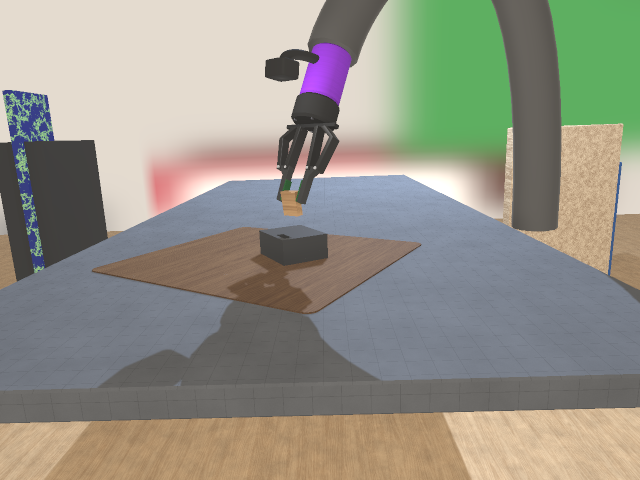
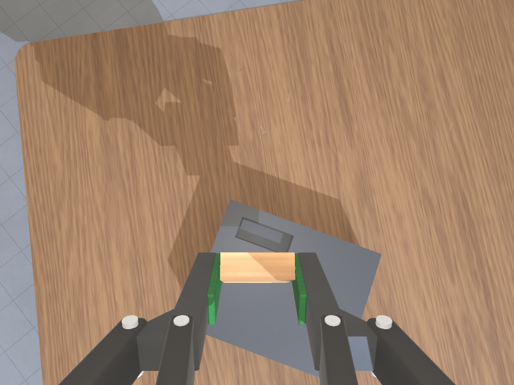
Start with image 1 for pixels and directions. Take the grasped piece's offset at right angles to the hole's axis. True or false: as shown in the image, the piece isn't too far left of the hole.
True

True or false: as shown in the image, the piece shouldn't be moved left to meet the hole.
False

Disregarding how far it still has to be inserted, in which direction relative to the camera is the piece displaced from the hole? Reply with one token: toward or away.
away

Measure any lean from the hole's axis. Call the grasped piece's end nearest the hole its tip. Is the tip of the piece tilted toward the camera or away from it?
away

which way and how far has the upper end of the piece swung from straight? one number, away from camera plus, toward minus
-4°

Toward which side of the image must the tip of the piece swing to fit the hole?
Left
